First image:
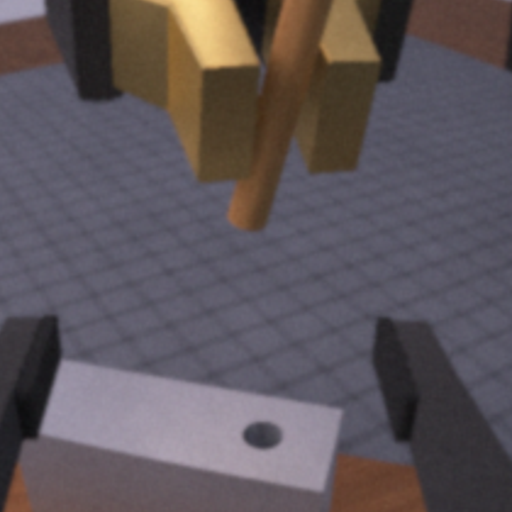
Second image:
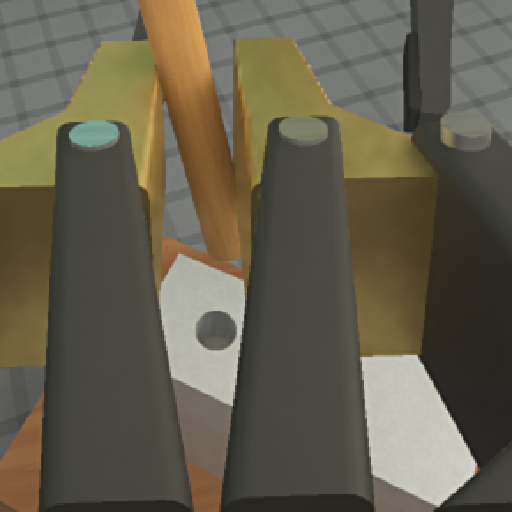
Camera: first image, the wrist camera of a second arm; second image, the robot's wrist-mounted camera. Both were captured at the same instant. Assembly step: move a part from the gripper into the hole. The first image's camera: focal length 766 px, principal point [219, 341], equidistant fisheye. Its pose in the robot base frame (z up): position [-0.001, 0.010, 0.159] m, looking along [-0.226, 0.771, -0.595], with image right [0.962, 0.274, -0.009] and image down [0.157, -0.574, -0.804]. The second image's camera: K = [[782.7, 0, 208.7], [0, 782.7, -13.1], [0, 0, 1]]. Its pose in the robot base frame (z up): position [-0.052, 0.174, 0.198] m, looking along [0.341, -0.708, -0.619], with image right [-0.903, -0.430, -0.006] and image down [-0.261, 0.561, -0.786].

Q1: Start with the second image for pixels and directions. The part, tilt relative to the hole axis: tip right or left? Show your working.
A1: Tip at [228, 243]
30 mm back along its center line: [183, 68]
If it were straight, that would be at [230, 91]
The difference has a component of 47.9 px left
At about 8.46 px/mm, that's 47.9 / 8.46 = 5.7 mm
Its tail end leans asin(5.7 / 30) = 11° that way, so its tip points right
So: right
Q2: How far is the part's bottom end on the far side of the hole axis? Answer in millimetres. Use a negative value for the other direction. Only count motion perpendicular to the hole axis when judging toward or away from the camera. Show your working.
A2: The second image: tip at [228, 243], hole at [215, 330]
The first image: tip at [247, 219], hole at [263, 435]
Let g be the gap along the axis, d the offset away from the second image's camera, and s the offset to the right in the second image
s ≈ 1.9 mm
In the second image it looks 11.1 mm out along the axis: 0.47 g + 0.88 d - 0.01 s = 11.1
In the first image it looks 34.0 mm out along the axis: 0.73 g - 0.67 d - 0.15 s = 34.0
Solving: g = 39.3 mm, d = -8.4 mm
So: -8.4
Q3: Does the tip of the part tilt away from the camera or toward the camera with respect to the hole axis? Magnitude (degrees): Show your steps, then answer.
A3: If it were straight, the part would be seen about 34° from end-on
It's seen about 44° from end-on
Its tail end leans 44 - 34 = 10° away from the camera, so its tip points toward the camera
So: 10° toward
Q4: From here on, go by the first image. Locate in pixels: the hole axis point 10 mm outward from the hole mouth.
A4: [264, 393]
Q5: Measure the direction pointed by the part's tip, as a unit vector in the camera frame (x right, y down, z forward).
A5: [-0.20, 0.70, 0.68]
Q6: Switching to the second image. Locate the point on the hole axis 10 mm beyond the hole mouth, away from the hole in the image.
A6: [215, 300]
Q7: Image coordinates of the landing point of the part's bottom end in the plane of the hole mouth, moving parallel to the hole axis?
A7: [226, 378]
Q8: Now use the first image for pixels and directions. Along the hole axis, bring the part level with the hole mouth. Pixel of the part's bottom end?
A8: [244, 405]
